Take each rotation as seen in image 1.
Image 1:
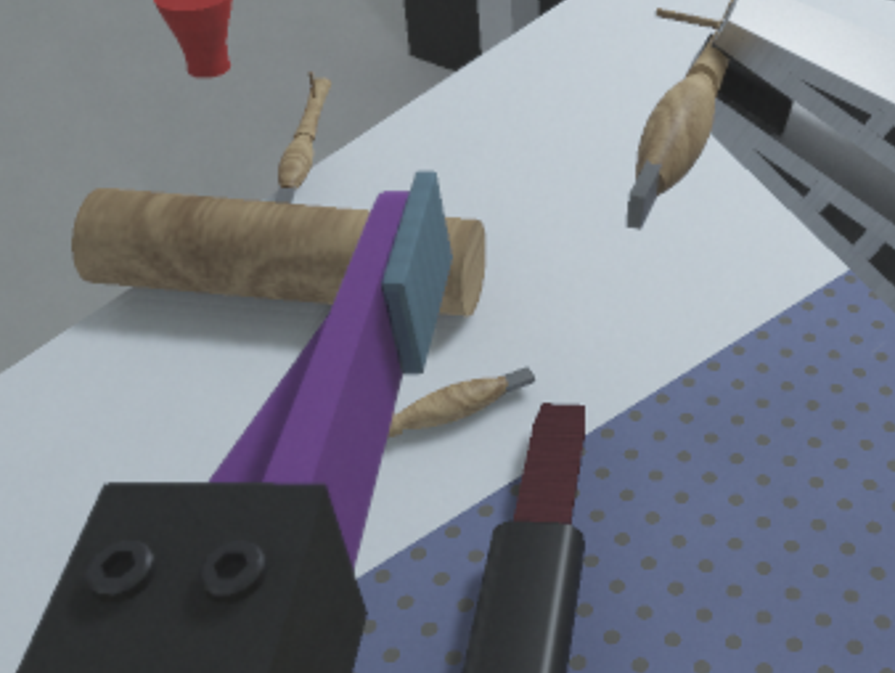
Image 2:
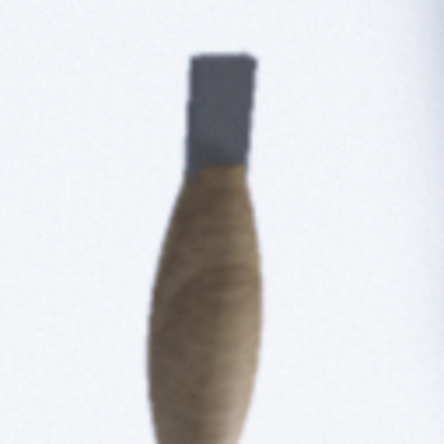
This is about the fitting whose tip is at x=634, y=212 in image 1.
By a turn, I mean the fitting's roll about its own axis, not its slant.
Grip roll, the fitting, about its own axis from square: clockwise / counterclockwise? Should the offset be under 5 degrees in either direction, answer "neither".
counterclockwise
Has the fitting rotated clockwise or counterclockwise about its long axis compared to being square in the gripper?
counterclockwise
